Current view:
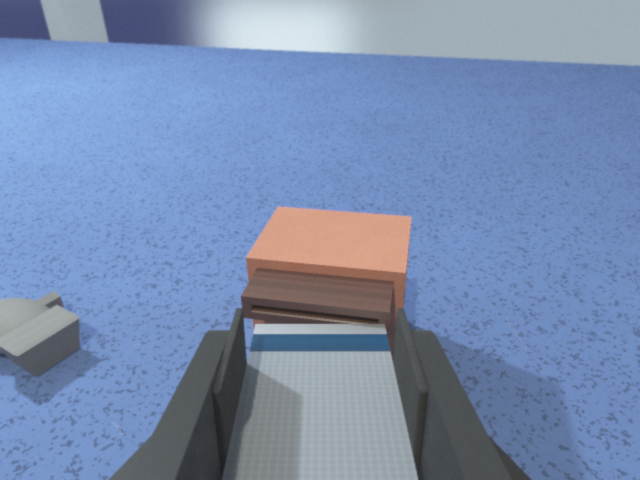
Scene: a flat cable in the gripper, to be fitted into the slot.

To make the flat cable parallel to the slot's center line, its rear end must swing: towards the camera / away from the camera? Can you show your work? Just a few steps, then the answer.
Leading end at (320, 325)
30 mm back along its center line: (320, 423)
If it were straight, that would be at (285, 435)
The difference has a component of 18.6 px towards the camera
At about 3.78 px/mm, that's 18.6 / 3.78 = 4.9 mm
Its rear end leans asin(4.9 / 30) = 9° that way, so its leading end points away from the camera
Final answer: Away

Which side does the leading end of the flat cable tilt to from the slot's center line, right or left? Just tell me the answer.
Left
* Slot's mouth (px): (313, 315)
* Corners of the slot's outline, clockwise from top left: (251, 305), (378, 319), (377, 325), (252, 311)
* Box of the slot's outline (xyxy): [251, 305, 378, 325]
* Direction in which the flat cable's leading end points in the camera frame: [0.00, -0.40, 0.92]
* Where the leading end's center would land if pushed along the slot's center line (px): (322, 317)
